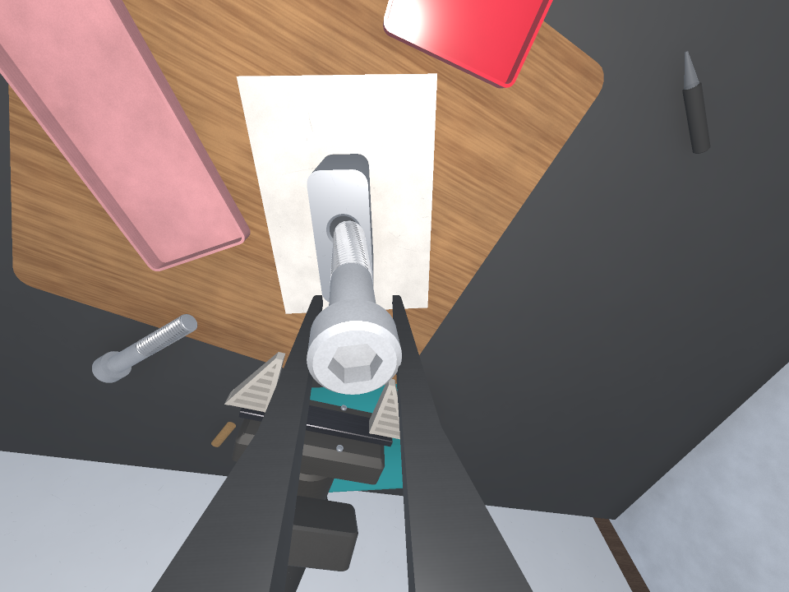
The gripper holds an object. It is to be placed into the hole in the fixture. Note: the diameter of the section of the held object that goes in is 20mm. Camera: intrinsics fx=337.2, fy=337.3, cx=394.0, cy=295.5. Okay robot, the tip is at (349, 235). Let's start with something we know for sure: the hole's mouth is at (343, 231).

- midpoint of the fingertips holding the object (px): (357, 298)
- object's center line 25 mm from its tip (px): (350, 250)
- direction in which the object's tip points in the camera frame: [-0.13, -0.50, 0.86]
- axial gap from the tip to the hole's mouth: 27.5 mm
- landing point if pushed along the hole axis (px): (351, 222)
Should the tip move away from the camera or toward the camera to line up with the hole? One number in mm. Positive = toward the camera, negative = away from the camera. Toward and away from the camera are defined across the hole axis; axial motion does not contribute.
-7.8
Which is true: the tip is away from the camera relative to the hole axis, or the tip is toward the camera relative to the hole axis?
toward
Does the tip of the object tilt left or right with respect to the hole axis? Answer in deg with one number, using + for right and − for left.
-4.2
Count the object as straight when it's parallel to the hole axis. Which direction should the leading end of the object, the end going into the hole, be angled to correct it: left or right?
right
